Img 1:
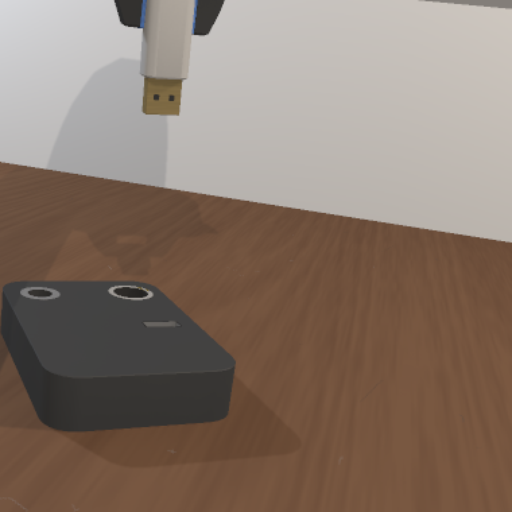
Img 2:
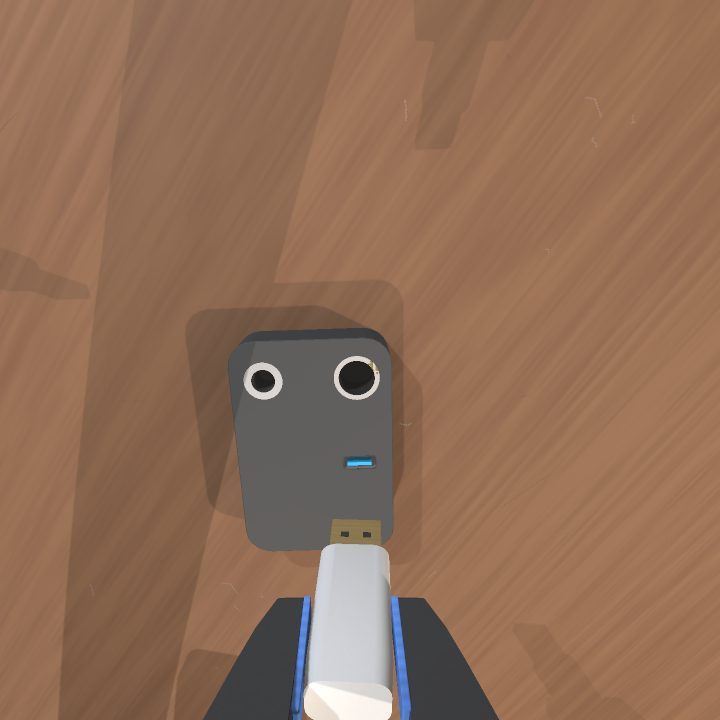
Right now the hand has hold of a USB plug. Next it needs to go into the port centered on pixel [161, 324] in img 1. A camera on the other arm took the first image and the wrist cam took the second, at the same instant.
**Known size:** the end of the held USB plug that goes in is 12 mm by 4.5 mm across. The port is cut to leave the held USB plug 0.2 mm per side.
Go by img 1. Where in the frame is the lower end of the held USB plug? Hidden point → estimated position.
(160, 113)
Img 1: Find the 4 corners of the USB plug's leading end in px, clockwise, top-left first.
(141, 112), (175, 113), (179, 115), (145, 114)
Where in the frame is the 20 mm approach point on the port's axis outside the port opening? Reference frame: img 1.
(167, 268)
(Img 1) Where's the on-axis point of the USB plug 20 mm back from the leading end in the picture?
(165, 51)
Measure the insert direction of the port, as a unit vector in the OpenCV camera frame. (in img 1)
[-0.11, 0.94, 0.32]
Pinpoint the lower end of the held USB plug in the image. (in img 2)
(356, 526)
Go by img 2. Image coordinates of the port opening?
(359, 462)
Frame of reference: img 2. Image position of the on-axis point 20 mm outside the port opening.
(360, 489)
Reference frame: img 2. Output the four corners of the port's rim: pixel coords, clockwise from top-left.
(343, 457), (375, 456), (375, 467), (344, 468)
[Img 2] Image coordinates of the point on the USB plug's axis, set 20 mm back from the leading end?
(353, 588)
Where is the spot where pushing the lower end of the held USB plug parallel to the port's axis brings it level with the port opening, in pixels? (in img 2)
(354, 418)
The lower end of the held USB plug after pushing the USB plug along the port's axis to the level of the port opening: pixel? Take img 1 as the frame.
(141, 306)
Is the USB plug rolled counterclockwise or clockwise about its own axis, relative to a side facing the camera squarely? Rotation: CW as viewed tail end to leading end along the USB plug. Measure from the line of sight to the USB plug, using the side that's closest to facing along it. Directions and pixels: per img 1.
Counterclockwise
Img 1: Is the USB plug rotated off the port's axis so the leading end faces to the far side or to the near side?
Far side
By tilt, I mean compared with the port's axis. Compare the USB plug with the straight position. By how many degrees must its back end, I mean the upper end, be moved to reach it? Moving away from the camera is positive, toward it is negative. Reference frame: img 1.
+4°
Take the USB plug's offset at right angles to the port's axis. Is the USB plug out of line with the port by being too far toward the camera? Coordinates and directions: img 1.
No
